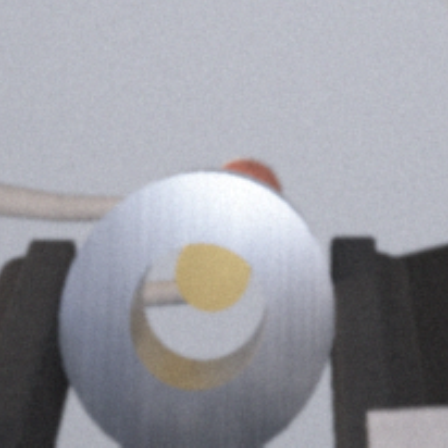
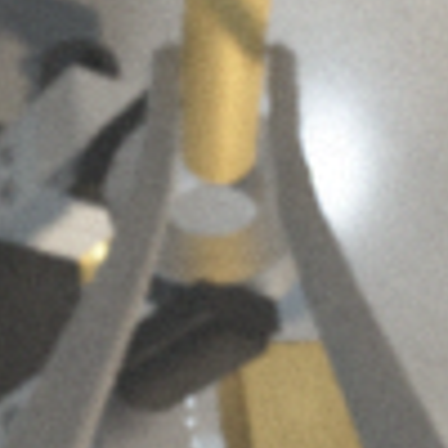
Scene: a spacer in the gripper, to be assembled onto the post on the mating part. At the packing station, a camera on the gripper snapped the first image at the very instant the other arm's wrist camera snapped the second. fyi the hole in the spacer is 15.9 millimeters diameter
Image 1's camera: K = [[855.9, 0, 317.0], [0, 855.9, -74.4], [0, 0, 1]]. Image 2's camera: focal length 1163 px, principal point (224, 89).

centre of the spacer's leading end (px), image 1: (205, 293)
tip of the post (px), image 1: (212, 272)
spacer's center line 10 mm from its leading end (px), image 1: (200, 310)
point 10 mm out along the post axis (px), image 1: (205, 288)
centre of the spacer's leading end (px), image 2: (211, 188)
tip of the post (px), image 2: (217, 152)
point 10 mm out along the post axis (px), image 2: (215, 189)
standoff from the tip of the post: 9.7 mm
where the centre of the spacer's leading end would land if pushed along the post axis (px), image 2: (213, 152)
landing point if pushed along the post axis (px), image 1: (212, 276)

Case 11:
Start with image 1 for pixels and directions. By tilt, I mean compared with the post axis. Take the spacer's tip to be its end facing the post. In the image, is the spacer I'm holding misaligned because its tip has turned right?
No

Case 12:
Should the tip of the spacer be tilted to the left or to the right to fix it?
The tip should be tilted to the right.

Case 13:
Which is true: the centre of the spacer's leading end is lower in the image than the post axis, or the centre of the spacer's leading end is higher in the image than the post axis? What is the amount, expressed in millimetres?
lower, 0.6 mm

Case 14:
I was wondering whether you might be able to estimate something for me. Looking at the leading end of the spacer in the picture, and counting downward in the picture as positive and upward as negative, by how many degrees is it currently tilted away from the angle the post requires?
+2°

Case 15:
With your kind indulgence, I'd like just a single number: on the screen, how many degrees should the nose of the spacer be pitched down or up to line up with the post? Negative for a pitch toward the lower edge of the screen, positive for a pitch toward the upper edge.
+2°

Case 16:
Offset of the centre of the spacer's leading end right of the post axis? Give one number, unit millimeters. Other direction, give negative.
0.0
